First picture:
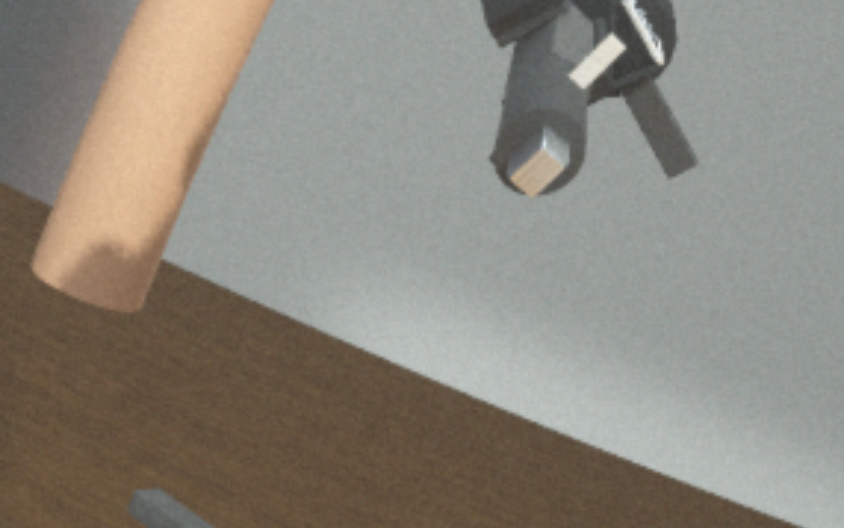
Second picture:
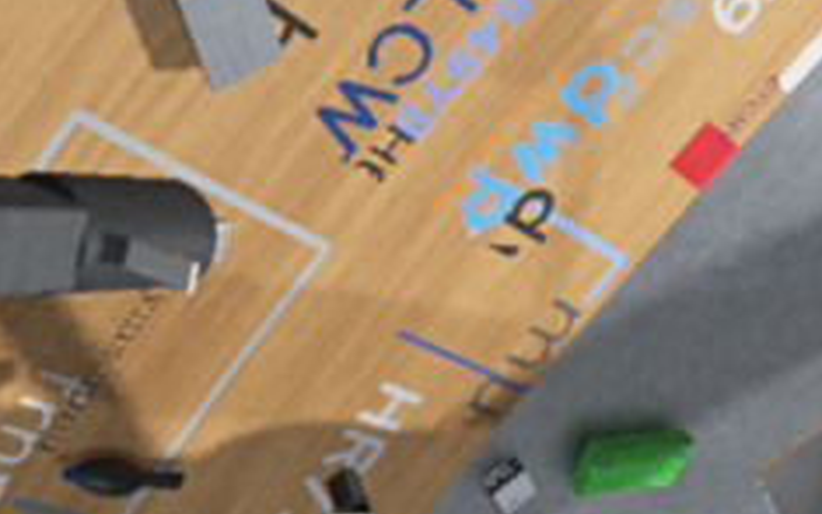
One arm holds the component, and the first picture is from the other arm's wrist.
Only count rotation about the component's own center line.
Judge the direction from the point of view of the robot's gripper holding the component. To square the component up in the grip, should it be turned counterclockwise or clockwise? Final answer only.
Counterclockwise

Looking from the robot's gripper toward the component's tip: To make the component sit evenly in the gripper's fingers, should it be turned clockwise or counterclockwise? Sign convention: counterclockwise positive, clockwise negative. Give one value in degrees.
+17
